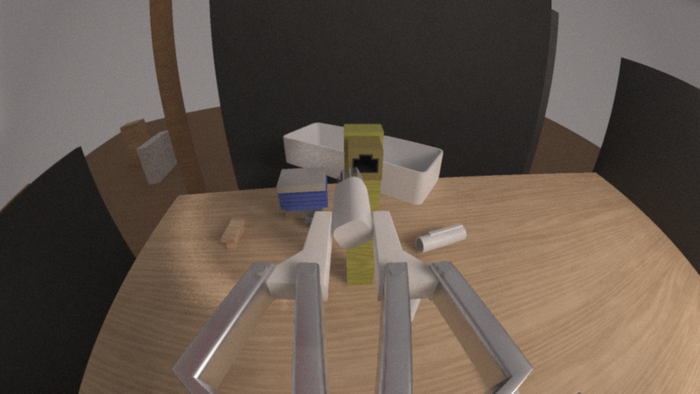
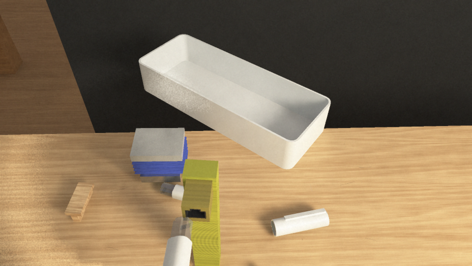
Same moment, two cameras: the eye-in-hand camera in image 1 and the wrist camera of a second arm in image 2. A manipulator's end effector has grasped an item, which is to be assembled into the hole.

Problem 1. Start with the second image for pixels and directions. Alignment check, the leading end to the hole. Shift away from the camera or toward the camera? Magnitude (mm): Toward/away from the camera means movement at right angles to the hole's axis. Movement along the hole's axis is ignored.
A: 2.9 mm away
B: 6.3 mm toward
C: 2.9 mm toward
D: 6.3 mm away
B

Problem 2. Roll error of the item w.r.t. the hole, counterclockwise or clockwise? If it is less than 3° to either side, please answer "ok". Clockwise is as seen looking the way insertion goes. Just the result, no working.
counterclockwise

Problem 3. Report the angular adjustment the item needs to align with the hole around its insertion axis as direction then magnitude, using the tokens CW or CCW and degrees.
CW 29

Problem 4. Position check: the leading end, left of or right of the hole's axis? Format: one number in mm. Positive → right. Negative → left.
-7.5

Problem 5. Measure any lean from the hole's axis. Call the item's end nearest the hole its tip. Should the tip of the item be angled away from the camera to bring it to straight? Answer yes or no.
no

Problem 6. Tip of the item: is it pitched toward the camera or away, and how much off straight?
Away, 3°
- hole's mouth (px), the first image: (365, 165)
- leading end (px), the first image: (349, 176)
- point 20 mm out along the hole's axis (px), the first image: (368, 185)
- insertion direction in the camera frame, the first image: [0.00, -0.55, 0.83]
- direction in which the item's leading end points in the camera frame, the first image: [-0.02, -0.52, 0.86]
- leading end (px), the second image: (183, 221)
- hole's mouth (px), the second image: (195, 214)
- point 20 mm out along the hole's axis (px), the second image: (191, 242)
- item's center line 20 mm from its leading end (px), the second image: (178, 248)
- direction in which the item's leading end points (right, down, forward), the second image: [0.03, -0.68, 0.73]
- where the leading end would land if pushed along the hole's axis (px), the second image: (183, 217)
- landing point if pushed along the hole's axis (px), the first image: (349, 174)

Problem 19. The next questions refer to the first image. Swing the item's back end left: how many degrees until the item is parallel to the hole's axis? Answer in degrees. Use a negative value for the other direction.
1
